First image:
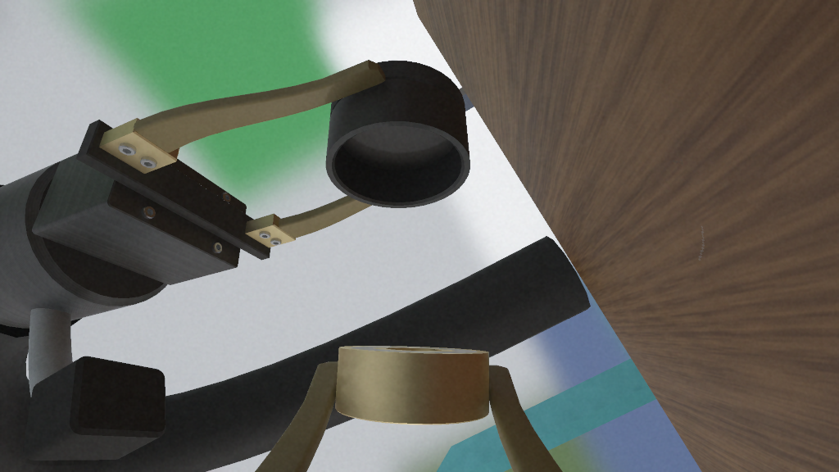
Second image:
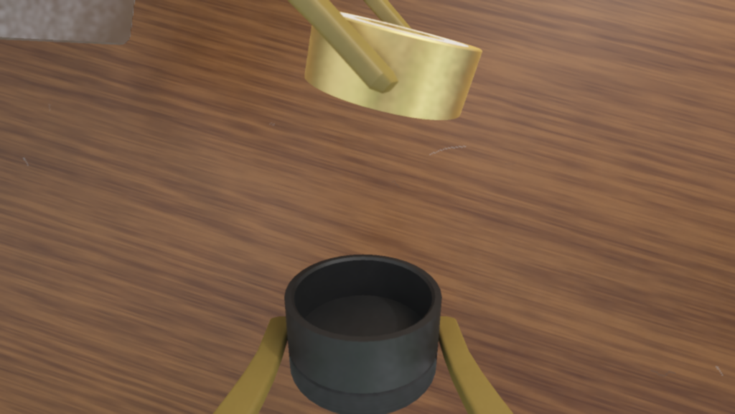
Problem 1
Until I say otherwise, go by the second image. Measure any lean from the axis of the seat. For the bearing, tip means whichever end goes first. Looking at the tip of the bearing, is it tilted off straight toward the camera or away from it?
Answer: Away
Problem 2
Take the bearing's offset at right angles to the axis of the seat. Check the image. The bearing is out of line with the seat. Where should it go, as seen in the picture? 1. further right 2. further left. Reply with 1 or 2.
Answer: 2
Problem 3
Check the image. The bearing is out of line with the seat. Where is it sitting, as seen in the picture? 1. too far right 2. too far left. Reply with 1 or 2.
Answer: 1
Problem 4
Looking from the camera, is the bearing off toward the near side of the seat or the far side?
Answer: Far side
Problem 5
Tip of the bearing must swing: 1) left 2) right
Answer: 2
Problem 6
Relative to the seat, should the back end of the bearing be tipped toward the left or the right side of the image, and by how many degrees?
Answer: Toward the left side, 13 degrees
